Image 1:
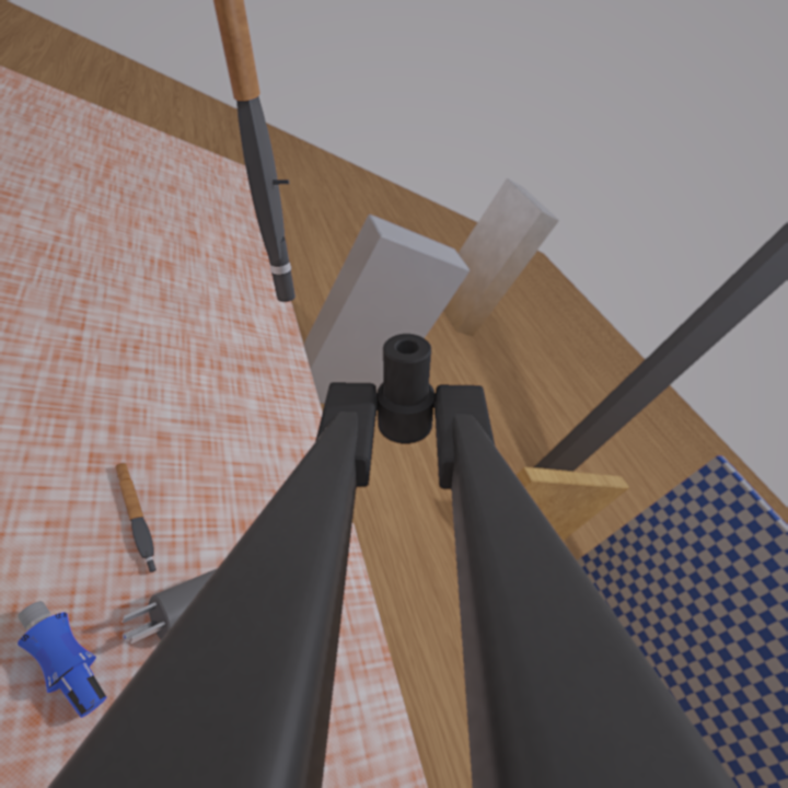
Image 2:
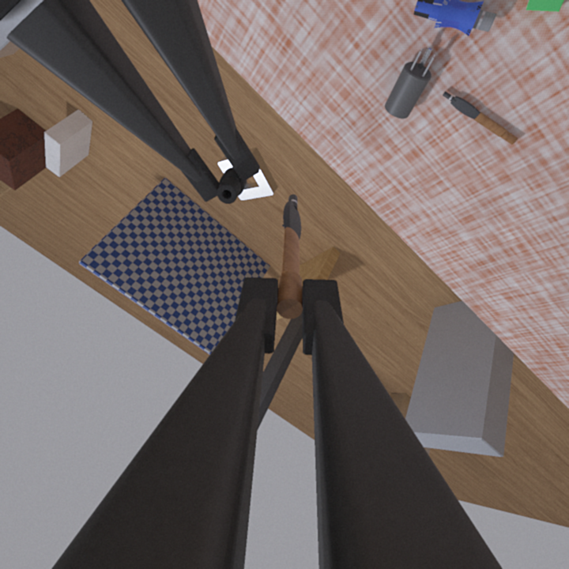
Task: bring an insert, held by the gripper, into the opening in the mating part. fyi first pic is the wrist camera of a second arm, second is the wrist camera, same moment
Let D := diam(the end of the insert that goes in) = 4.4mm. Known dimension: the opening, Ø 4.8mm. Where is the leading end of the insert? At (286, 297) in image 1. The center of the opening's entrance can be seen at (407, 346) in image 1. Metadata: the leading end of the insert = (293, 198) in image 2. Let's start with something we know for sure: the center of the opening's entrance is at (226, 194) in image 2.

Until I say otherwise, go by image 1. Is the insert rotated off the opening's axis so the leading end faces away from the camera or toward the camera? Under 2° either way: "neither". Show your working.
If it were straight, the insert would be seen about 60° from end-on
It's seen about 61° from end-on
Its back end leans 61 - 60 = 1° away from the camera, so its leading end points toward the camera
=> neither

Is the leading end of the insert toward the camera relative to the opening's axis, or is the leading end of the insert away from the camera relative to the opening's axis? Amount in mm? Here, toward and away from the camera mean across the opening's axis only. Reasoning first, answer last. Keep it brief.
Image 1: leading end at (286, 297), opening at (407, 346)
Image 2: leading end at (293, 198), opening at (226, 194)
Let g be the gap along the axis, d the offset away from image 1's camera, and s the offset to the right in image 1
s ≈ -25.6 mm
In image 1 it looks 10.5 mm out along the axis: 0.8 g + 0.59 d + 0.09 s = 10.5
In image 2 it looks 28.8 mm across the axis (right is positive): 0.93 d - 0.36 s = 28.8
Solving: g = 0.5 mm, d = 21.1 mm
=> 21.1 mm away

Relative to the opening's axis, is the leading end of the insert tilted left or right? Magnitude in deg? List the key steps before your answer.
Leading end at (286, 297)
50 mm back along its center line: (234, 27)
If it were straight, that would be at (240, 28)
The difference has a component of 7.3 px left
At about 6.27 px/mm, that's 7.3 / 6.27 = 1.2 mm
Its back end leans asin(1.2 / 50) = 1° that way, so its leading end points right
=> 1° right
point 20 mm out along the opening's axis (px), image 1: (409, 256)
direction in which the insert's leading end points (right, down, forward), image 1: [0.02, 0.74, 0.67]
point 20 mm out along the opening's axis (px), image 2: (218, 210)
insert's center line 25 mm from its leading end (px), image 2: (292, 219)
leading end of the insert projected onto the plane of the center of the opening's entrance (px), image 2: (293, 197)
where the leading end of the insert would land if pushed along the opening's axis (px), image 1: (286, 300)
